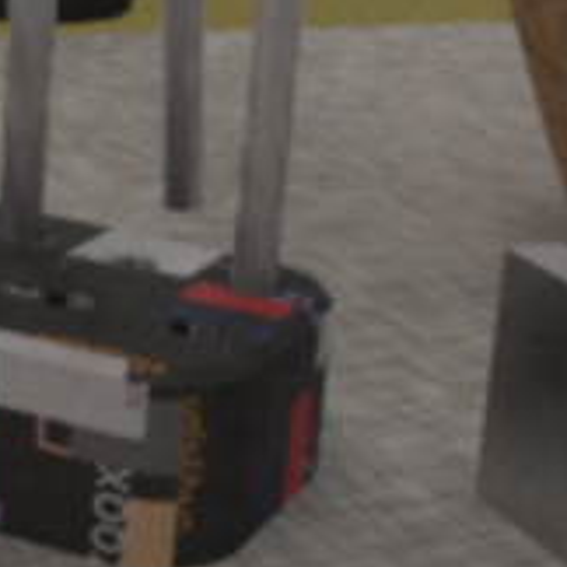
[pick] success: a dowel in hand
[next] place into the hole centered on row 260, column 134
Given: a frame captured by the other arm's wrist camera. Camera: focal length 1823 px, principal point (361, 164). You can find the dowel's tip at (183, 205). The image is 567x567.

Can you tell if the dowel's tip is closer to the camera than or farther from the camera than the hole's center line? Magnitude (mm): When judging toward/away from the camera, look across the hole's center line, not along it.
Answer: 27.1 mm farther
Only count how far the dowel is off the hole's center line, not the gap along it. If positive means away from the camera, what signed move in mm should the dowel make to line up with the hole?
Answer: -27.1 mm
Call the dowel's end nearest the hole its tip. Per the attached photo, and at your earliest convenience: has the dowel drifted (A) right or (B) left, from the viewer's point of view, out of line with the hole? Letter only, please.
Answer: A
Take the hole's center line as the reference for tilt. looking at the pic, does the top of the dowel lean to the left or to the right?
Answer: left
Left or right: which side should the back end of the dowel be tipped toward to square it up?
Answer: Right
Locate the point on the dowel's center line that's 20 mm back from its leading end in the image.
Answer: (182, 78)
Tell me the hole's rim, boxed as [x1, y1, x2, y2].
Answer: [110, 253, 157, 268]
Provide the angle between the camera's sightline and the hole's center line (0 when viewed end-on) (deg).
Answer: 71.3
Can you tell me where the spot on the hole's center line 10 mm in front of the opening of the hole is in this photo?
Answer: (139, 191)
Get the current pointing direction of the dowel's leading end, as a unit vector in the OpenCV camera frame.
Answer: [-0.02, 0.95, 0.30]
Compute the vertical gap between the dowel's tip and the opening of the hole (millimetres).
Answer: 0.4
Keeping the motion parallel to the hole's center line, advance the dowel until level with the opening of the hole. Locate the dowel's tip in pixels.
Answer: (183, 207)
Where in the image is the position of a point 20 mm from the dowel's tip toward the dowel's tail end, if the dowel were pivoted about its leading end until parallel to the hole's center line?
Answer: (193, 77)
